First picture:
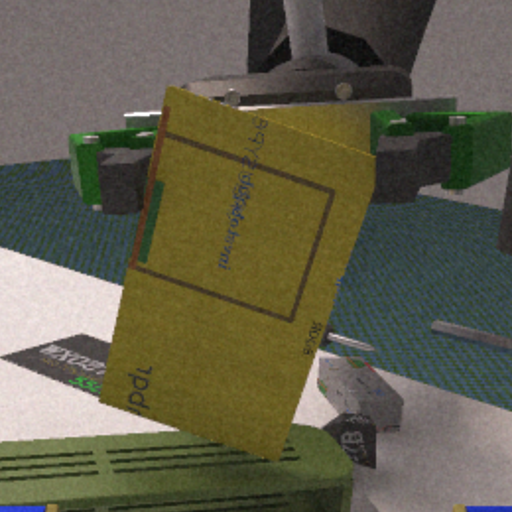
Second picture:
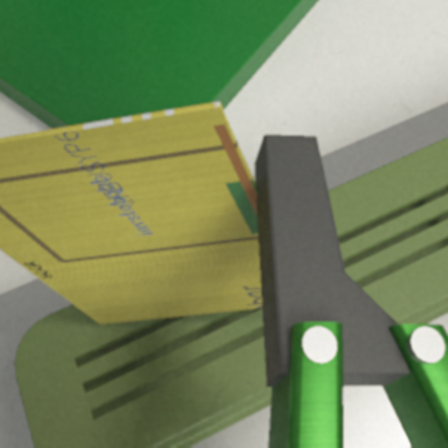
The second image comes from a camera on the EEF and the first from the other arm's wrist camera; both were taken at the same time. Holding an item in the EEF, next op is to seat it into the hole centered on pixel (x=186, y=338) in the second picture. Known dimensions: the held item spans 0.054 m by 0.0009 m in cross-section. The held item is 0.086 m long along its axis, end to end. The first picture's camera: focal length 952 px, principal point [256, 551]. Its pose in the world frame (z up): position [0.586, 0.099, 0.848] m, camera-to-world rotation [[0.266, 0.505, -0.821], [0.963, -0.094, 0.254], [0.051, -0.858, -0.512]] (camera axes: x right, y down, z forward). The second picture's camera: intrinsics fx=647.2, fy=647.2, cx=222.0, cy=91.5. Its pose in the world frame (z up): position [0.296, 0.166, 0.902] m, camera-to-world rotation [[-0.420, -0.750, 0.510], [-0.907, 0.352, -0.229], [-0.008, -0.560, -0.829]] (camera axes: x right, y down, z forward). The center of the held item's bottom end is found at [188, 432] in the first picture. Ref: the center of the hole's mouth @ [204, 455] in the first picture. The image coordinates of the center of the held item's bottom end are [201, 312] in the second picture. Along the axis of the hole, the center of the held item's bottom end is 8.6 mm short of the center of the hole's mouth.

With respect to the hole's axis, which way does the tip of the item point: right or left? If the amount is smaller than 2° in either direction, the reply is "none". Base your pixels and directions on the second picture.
right
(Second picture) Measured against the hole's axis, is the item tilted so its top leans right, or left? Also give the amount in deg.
14° left
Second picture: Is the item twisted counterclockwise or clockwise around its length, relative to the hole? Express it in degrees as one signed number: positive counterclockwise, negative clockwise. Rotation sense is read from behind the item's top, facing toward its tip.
-23
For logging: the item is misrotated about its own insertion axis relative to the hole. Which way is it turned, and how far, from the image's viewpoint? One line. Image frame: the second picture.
clockwise 23 degrees
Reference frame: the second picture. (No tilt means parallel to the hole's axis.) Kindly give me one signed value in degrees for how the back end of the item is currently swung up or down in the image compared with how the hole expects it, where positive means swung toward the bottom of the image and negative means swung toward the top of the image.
-2°
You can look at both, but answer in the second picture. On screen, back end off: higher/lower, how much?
Higher, 2°
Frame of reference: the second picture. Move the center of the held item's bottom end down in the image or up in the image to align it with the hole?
down
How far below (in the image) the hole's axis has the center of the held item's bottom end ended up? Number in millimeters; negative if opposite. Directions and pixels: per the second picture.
-4
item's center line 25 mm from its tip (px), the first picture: [210, 353]
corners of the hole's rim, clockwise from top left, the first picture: [109, 459], [293, 447], [295, 450], [110, 463]
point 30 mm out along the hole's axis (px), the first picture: [207, 357]
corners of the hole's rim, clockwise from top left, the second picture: [82, 383], [280, 288], [284, 297], [85, 393]
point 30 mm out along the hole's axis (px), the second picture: [179, 305]
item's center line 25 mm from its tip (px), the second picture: [170, 277]
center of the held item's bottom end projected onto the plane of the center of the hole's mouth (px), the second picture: [202, 321]
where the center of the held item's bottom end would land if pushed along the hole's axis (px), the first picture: [188, 459]
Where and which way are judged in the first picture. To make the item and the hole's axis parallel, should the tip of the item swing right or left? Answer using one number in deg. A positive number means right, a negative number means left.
13
